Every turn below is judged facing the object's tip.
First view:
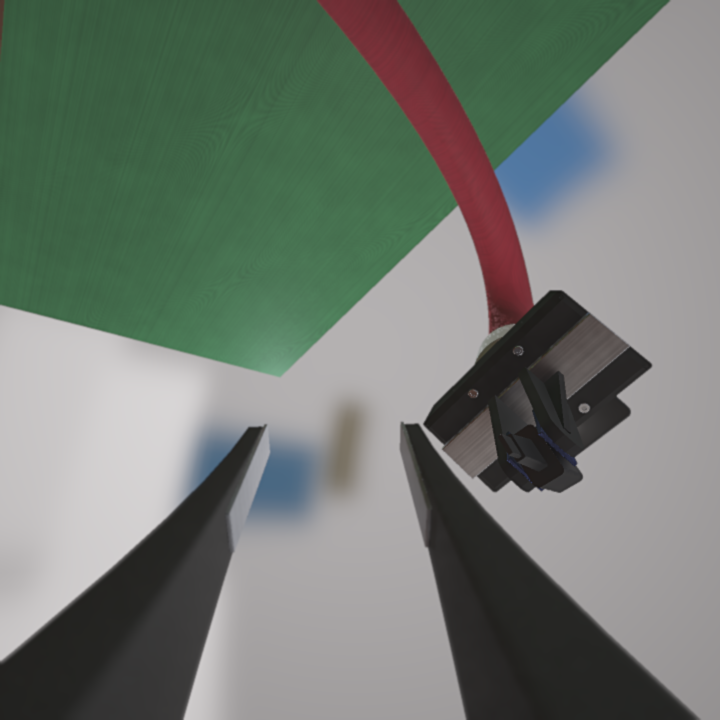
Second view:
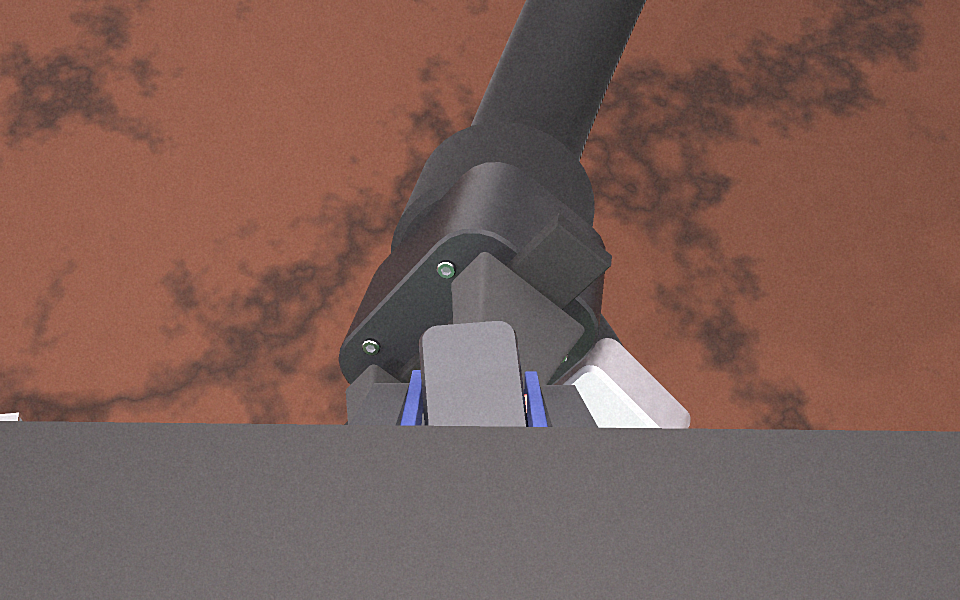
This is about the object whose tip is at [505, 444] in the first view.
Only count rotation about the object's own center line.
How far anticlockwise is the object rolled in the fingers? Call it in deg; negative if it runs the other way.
-6
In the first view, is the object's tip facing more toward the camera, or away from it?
Toward
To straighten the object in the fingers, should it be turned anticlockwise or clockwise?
Anticlockwise
